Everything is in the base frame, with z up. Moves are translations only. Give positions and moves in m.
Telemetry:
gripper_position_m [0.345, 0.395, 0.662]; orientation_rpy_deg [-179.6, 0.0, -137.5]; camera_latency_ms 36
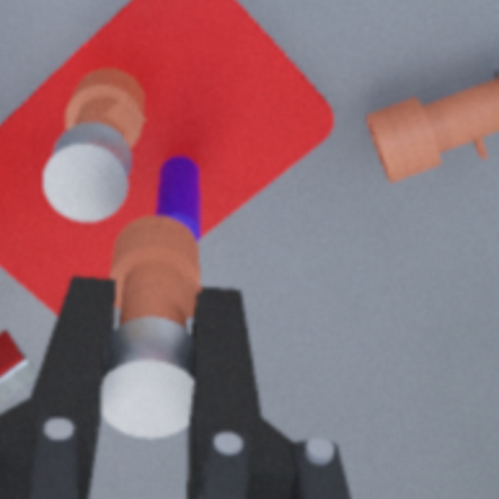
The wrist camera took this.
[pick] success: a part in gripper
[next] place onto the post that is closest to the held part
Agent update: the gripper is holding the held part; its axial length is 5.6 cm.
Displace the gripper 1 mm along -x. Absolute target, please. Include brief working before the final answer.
Now at [0.345, 0.395, 0.662]
Move by [-0.001, 0.000, 0.000]
x: 0.345 - 0.001 = 0.344
y: 0.395 + 0.000 = 0.395
z: 0.662 + 0.000 = 0.662
=> [0.344, 0.395, 0.662]
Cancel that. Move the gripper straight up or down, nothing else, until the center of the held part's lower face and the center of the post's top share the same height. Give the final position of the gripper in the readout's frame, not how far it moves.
[0.345, 0.395, 0.654]
